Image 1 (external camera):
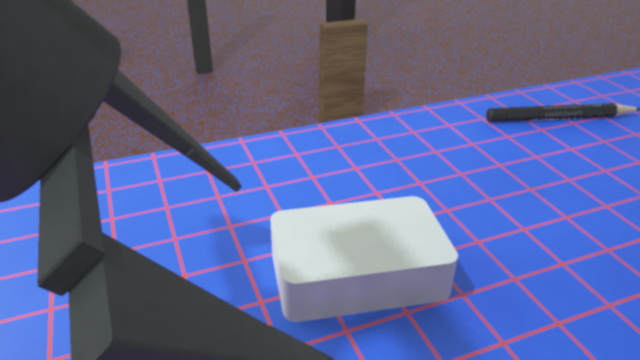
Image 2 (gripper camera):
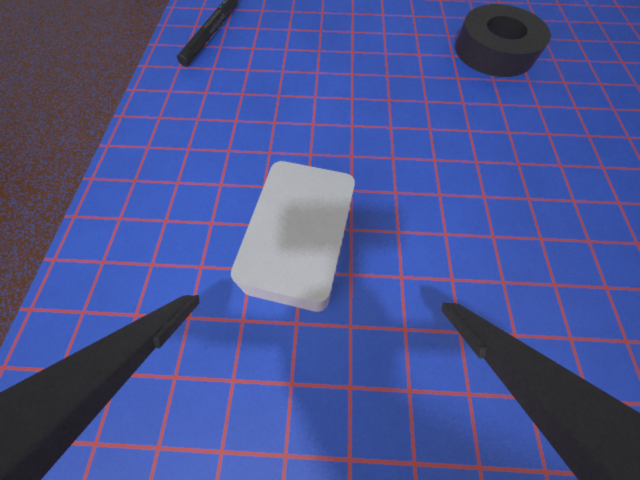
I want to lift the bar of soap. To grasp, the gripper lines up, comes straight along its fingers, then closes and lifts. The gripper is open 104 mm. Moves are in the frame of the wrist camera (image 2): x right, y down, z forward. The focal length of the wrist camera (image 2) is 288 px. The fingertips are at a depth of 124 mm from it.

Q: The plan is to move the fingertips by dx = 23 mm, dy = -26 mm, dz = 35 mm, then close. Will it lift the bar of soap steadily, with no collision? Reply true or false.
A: false

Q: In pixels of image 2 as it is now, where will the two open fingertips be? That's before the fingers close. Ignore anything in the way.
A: (267, 239) and (455, 244)

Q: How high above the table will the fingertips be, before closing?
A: 13 mm

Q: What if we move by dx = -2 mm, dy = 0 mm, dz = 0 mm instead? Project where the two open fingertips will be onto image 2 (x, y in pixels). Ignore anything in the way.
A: (194, 298) and (436, 306)

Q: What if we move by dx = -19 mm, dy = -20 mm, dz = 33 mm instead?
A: (189, 249) and (381, 254)
